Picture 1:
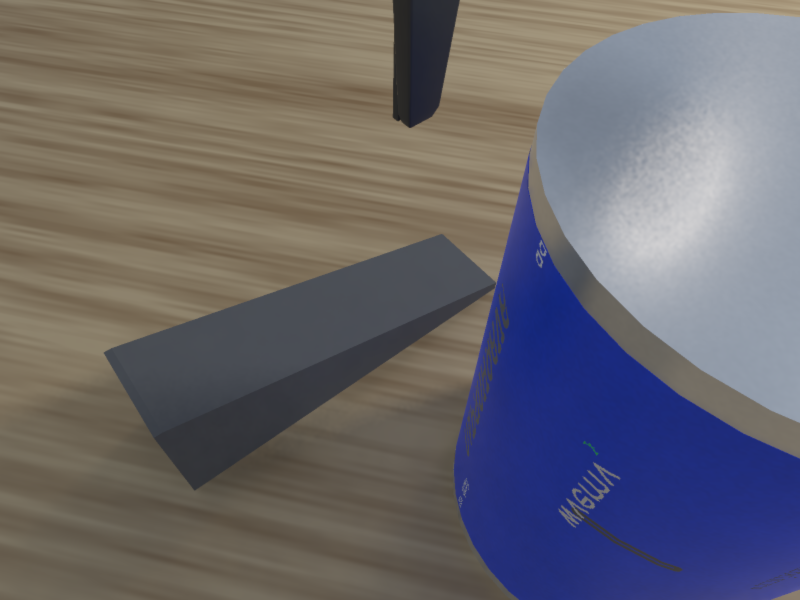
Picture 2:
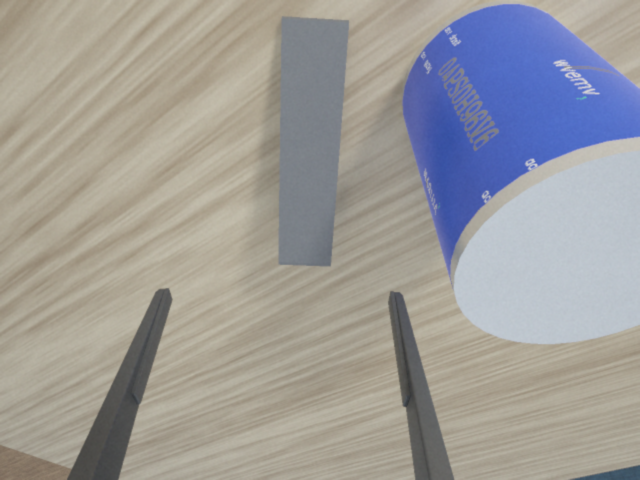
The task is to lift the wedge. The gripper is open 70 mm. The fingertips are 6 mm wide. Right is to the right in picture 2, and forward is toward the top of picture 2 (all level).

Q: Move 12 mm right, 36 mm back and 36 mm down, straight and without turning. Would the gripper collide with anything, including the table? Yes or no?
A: No

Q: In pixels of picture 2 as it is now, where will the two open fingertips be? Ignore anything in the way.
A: (236, 282) and (397, 284)

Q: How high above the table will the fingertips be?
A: 65 mm

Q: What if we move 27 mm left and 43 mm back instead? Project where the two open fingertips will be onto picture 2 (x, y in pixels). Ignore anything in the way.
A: (126, 364) and (307, 366)

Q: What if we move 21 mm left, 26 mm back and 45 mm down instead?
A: (161, 252) and (322, 254)

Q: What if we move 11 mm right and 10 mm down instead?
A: (210, 269) and (416, 272)
